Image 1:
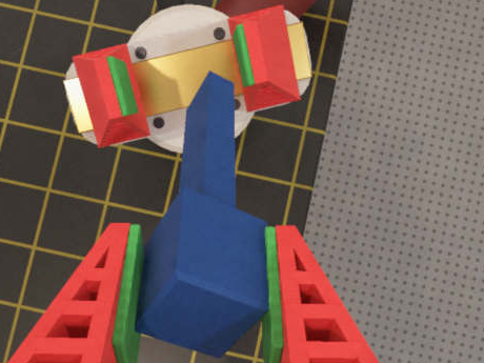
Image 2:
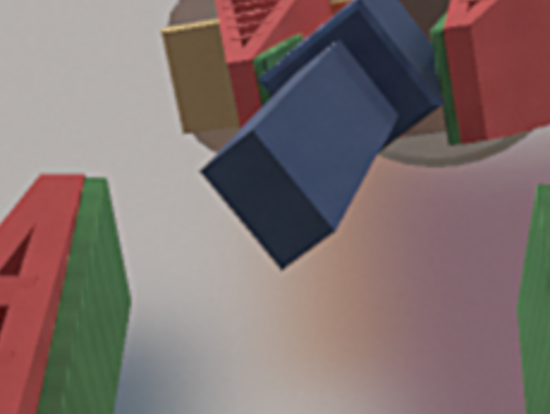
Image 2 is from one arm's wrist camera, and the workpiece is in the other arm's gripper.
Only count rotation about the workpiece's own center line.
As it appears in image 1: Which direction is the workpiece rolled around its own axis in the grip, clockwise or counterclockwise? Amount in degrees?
clockwise, 28°

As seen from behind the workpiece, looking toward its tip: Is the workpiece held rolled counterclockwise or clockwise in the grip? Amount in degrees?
clockwise, 28°

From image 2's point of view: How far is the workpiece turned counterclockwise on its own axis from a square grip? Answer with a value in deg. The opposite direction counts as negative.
28

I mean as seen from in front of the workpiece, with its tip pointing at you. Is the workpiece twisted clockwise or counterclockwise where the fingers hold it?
counterclockwise
